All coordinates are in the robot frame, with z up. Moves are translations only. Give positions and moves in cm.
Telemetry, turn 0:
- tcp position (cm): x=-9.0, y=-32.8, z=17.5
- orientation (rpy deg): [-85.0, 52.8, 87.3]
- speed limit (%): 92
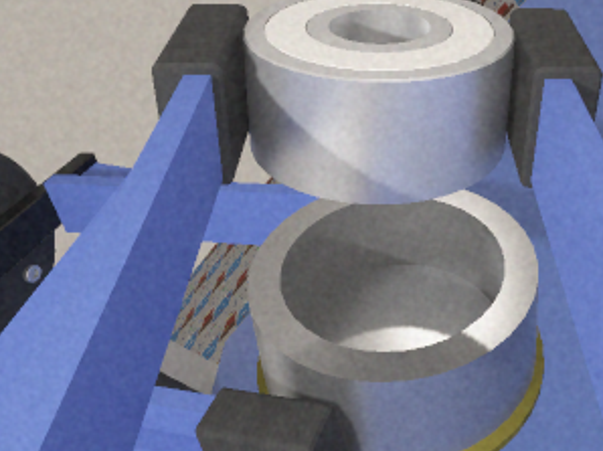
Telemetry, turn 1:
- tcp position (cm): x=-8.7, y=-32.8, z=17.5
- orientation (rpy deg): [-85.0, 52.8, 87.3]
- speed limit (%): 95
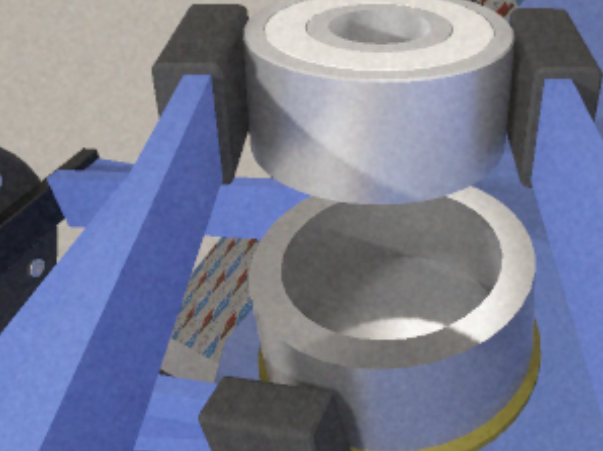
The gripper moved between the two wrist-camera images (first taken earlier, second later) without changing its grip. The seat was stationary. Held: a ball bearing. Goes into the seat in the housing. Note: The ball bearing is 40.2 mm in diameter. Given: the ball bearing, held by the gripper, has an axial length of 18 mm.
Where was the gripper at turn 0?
x=-9.0, y=-32.8, z=17.5

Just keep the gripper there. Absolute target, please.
x=-8.7, y=-32.8, z=17.5
